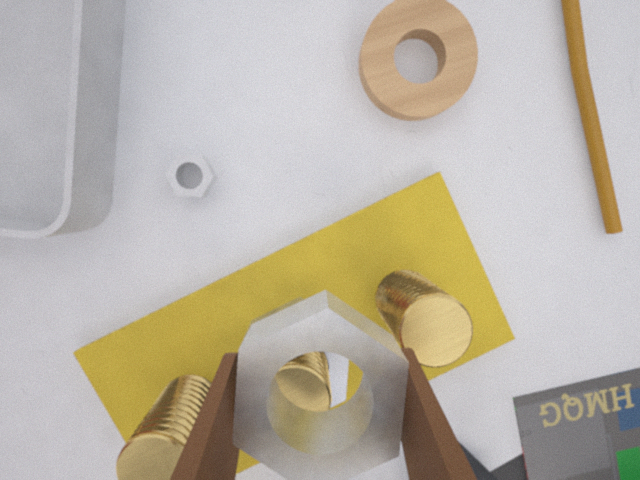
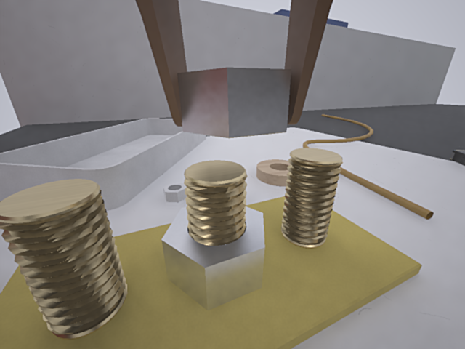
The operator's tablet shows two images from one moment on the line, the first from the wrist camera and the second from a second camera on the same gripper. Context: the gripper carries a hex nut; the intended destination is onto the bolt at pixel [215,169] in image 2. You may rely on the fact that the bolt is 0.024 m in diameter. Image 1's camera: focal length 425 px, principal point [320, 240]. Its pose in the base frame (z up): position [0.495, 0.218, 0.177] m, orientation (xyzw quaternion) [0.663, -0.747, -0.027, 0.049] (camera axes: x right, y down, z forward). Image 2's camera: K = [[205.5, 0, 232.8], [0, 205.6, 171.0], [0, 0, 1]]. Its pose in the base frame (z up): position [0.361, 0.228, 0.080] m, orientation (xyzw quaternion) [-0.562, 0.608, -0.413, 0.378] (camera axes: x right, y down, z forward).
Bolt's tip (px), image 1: [293, 401]
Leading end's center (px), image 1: [319, 368]
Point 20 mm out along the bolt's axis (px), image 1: [292, 438]
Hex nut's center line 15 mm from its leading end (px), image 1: [319, 393]
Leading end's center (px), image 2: [236, 127]
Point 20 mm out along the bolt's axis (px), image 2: [213, 113]
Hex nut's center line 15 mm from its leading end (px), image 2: [235, 89]
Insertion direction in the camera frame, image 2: [0.00, 0.93, 0.37]
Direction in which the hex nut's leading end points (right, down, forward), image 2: [0.02, 0.94, 0.35]
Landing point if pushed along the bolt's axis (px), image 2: [236, 156]
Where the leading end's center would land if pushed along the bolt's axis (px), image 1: [317, 351]
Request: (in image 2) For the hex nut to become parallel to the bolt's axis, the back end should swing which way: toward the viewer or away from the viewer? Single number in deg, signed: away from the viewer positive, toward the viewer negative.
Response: -1
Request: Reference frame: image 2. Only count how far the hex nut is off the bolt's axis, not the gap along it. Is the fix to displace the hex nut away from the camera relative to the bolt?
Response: No
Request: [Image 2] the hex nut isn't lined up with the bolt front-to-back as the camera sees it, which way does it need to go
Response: forward, toward the camera
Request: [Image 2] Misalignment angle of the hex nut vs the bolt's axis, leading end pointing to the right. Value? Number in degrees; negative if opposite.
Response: +1
